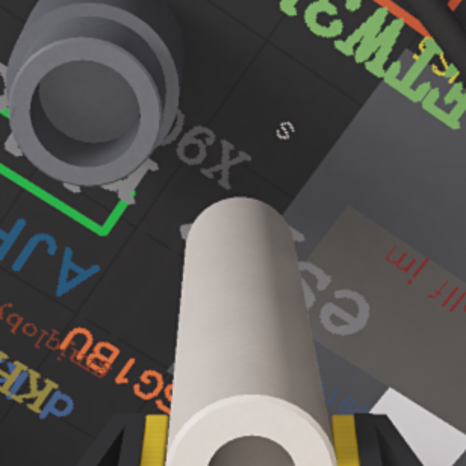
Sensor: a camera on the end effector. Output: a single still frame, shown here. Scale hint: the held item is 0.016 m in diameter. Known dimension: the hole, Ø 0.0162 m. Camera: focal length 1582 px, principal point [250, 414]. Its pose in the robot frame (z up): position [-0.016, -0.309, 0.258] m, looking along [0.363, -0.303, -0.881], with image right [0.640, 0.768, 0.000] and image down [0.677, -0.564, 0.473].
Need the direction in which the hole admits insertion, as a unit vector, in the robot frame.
[0.00, 0.00, -1.00]
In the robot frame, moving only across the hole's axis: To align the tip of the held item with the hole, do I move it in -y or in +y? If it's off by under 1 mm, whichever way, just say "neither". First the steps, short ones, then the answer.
Move right ≈ -25.2 mm, along [0.75, 0.66, 0.00]
Move away from the camera ≈ -13.9 mm, along [0.66, -0.75, 0.00]
y: -25.2 × 0.66 + -13.9 × -0.75 = -6.2 mm
=> -y
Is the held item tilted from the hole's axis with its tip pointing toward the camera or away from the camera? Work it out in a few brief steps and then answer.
Tip at [240, 251]
50 mm back along its center line: [245, 350]
If it were straight, that would be at [237, 412]
The difference has a component of 60.1 px toward the camera
At about 7.59 px/mm, that's 60.1 / 7.59 = 7.9 mm
Its rear end leans asin(7.9 / 50) = 9° that way, so its tip points away from the camera
=> Away
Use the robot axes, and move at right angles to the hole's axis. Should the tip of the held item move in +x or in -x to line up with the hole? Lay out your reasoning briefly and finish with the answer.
Move right ≈ -25.2 mm, along [0.75, 0.66, 0.00]
Move away from the camera ≈ -13.9 mm, along [0.66, -0.75, 0.00]
x: -25.2 × 0.75 + -13.9 × 0.66 = -28.1 mm
=> -x
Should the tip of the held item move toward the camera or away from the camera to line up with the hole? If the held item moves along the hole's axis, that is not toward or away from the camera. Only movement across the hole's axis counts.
Toward
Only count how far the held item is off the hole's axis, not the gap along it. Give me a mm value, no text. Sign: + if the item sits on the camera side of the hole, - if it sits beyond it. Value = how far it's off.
-13.9
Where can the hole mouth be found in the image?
[85, 114]
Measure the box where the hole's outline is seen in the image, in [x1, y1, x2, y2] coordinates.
[30, 60, 140, 167]
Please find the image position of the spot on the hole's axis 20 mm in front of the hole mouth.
[71, 159]
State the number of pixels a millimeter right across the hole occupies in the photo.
6.9
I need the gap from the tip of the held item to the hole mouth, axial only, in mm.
9.3 mm
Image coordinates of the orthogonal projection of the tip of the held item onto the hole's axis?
[79, 134]
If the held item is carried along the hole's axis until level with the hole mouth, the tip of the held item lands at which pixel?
[240, 227]
